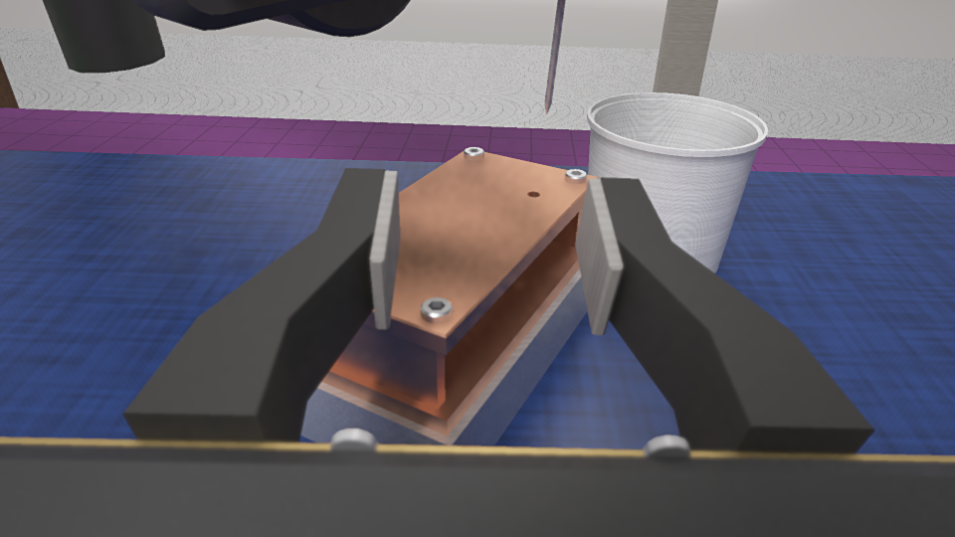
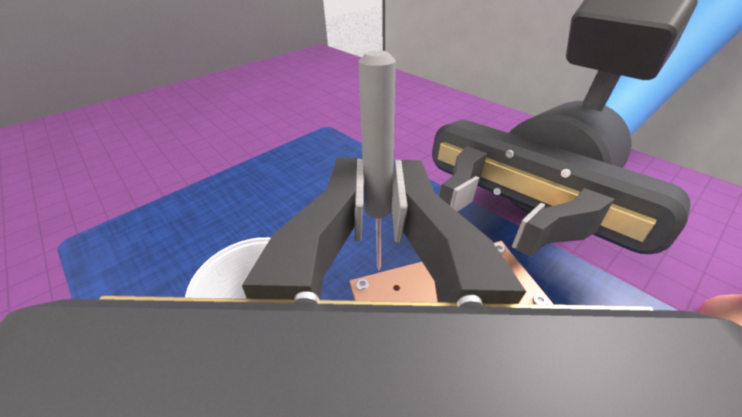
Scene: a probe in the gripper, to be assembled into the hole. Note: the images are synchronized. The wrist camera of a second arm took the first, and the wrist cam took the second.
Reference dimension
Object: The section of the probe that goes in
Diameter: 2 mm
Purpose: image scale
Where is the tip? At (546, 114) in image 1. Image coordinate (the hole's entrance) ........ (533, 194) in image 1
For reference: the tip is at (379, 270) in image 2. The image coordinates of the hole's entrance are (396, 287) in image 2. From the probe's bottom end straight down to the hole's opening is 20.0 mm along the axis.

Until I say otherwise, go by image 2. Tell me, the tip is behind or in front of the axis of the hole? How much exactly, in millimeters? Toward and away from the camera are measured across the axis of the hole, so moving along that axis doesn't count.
4.9 mm in front
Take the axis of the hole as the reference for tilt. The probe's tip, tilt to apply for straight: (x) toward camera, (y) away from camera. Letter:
y
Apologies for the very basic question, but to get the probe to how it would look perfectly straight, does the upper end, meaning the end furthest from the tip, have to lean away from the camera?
No
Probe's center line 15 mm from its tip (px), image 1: (553, 59)
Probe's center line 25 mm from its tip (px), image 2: (378, 227)
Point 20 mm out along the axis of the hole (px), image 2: (397, 262)
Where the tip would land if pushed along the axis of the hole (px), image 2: (379, 295)
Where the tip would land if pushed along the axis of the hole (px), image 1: (541, 180)
